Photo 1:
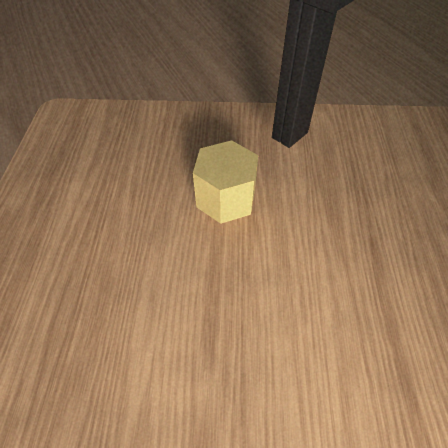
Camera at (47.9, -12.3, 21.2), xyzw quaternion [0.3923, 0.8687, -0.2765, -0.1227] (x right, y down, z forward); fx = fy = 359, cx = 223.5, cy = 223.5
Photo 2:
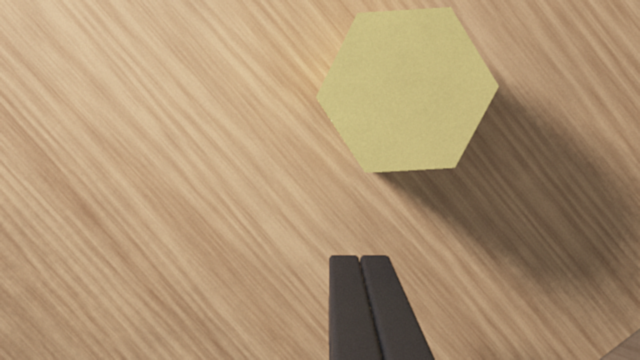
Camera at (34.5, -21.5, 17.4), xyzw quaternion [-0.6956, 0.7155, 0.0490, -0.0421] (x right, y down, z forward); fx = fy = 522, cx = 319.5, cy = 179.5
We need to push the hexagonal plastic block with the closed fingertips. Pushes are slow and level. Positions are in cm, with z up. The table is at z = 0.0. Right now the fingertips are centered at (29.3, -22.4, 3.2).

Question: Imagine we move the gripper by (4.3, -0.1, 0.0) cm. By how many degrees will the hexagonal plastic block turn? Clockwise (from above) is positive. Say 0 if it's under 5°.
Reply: 16

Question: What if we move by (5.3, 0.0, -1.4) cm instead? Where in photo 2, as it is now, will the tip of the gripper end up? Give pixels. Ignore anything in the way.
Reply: (350, 106)

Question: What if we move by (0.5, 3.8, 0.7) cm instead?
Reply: (219, 288)

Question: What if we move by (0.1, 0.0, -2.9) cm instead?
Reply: (352, 263)

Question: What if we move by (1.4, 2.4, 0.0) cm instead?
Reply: (272, 249)
